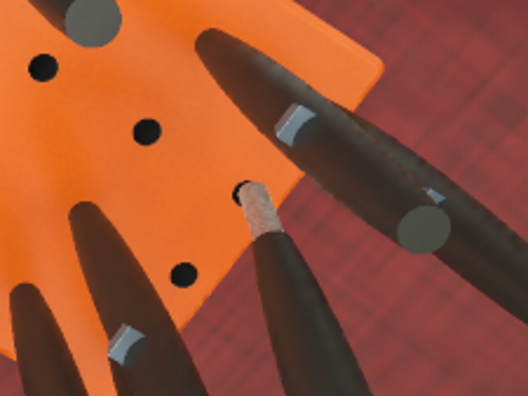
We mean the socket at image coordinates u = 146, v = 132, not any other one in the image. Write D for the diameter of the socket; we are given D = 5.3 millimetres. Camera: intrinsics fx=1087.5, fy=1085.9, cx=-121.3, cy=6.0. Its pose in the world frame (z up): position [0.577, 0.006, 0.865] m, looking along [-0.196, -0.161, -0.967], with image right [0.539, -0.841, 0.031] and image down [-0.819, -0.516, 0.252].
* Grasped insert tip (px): x=252, y=192
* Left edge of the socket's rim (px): x=132, y=132
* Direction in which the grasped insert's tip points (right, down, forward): [0.10, -0.42, 0.90]
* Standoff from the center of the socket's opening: 26 mm
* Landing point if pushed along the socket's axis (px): x=202, y=134
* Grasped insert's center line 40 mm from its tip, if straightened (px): x=368, y=325
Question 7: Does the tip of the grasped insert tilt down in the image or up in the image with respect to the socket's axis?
Up
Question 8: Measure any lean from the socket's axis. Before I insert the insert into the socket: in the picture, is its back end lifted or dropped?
Dropped
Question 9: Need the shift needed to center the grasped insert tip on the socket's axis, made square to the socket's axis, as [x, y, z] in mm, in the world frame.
[-5.0, 9.0, 0.0]
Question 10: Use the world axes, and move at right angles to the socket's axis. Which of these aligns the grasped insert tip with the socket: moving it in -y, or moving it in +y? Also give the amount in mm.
+y, 9 mm
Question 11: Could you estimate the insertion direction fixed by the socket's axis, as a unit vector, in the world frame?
[0.00, 0.00, -1.00]
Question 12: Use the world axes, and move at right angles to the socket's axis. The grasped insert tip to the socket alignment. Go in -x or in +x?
-x
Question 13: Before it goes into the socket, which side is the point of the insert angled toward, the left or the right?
It's angled toward the right.
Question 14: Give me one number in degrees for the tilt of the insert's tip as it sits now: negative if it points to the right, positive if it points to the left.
-7.4°
